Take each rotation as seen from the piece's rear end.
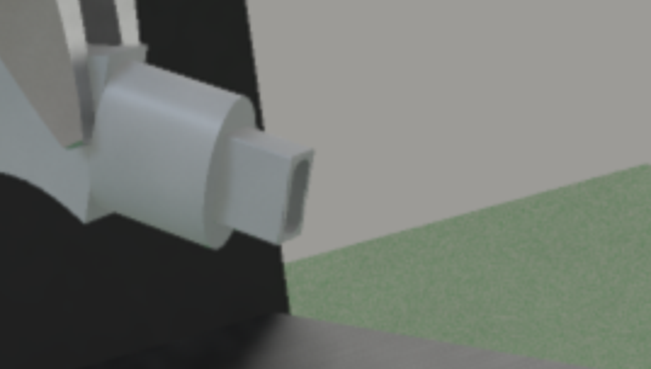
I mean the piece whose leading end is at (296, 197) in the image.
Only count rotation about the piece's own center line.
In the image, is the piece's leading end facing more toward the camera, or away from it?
Toward
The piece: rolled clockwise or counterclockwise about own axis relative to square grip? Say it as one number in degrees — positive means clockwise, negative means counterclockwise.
5.2
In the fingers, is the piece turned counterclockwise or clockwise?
Clockwise
